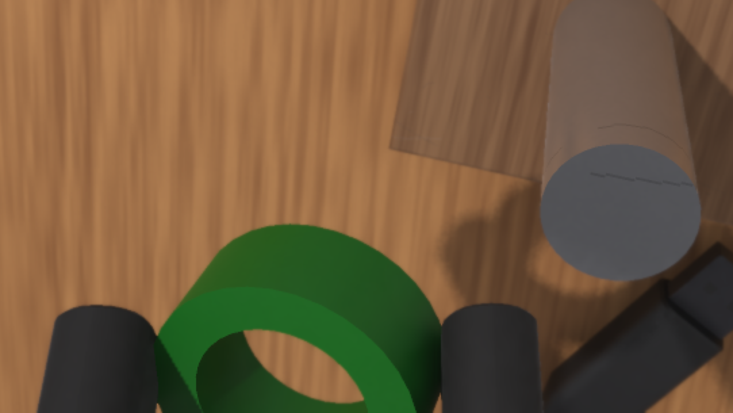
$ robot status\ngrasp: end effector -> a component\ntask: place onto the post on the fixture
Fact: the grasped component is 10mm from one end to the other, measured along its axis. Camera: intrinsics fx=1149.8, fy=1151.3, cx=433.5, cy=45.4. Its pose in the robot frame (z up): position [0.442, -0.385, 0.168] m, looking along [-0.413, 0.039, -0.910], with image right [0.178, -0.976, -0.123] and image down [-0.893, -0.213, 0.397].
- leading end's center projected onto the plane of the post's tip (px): (346, 260)
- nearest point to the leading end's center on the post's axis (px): (623, 287)
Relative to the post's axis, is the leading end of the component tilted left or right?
right
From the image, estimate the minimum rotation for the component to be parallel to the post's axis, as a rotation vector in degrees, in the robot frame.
[8, 3, 0]
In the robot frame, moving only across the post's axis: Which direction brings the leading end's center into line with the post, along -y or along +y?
-y
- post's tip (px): (619, 214)
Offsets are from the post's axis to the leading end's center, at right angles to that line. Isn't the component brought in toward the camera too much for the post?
No
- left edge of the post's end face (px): (541, 201)
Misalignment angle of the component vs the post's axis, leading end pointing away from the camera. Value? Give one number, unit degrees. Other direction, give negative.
-3
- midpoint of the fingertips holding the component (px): (300, 333)
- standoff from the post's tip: 13.1 mm
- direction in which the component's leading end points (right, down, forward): [0.27, -0.41, 0.87]
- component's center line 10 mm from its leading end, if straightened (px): (297, 402)
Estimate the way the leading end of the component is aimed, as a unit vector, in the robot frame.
[0.06, -0.14, -0.99]
